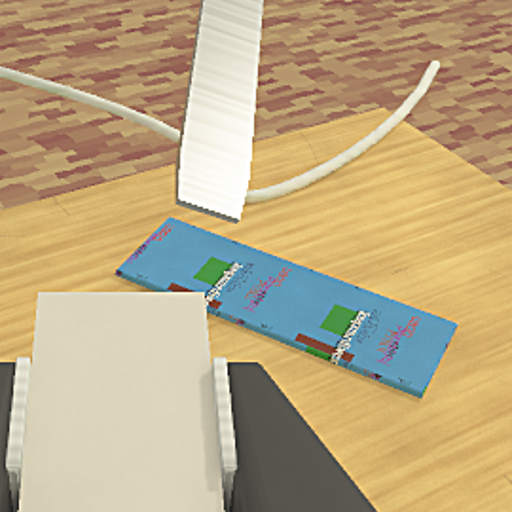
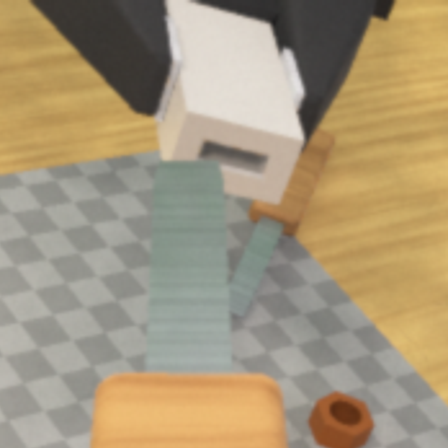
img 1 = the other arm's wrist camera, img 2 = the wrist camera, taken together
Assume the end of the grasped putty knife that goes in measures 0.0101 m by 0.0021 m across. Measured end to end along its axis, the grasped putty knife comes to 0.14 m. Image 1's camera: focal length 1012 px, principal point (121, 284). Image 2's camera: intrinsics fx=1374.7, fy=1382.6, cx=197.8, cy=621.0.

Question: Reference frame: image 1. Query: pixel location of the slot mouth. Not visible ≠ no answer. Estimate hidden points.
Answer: (121, 327)
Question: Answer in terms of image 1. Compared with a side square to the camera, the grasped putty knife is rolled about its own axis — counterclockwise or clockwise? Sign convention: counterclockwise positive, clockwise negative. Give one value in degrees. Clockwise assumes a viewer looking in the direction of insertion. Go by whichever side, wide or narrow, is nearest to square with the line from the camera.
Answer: 16
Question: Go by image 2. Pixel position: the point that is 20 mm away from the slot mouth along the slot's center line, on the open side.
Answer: (250, 229)
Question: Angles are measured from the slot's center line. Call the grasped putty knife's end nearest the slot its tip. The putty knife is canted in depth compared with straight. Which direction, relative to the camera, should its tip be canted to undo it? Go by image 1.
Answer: Toward the camera
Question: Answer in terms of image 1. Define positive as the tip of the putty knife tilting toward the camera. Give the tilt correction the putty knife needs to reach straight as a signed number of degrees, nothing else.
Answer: 5
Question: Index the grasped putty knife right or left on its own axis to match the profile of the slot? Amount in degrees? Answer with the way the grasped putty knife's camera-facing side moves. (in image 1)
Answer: left, 17°
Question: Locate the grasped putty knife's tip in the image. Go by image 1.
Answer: (207, 211)
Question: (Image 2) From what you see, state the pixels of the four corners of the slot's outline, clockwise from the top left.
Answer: (204, 142), (270, 158), (263, 176), (198, 160)
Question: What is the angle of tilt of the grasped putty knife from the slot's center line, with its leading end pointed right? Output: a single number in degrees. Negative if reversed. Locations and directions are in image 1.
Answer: -8
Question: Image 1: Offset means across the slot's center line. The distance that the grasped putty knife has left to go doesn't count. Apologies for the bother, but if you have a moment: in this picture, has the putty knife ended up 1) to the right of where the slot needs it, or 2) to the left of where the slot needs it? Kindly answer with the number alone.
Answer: 1
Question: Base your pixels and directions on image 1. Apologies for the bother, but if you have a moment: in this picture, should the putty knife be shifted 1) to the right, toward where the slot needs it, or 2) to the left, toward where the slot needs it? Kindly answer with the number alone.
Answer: 2
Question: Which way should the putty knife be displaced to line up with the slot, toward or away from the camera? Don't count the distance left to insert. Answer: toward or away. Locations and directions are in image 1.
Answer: away
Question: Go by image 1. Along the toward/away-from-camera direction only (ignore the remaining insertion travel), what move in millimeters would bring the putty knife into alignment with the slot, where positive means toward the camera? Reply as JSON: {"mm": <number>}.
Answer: {"mm": -5}
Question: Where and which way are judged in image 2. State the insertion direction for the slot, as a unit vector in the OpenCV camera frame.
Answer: [-0.11, -0.75, 0.65]
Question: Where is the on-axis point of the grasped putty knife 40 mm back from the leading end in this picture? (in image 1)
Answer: (227, 38)
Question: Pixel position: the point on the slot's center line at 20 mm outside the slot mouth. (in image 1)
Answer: (121, 226)
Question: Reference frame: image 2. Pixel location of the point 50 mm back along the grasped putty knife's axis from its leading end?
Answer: (188, 332)
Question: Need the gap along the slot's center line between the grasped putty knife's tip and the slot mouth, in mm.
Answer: 16 mm
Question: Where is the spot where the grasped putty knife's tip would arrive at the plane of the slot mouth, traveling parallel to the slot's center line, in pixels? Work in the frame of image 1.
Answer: (216, 292)
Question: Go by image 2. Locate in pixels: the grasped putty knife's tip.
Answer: (188, 163)
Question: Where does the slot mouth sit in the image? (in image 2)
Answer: (234, 159)
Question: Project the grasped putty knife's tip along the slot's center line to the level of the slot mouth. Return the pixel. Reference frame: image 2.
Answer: (178, 109)
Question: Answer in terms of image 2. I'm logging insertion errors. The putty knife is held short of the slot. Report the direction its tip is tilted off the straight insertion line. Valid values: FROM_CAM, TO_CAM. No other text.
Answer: FROM_CAM
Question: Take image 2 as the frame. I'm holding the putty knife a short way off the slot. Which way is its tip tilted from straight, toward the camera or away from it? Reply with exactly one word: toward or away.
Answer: away
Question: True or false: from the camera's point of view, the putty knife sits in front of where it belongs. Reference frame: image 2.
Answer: True
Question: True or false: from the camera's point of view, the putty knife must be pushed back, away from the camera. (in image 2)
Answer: True
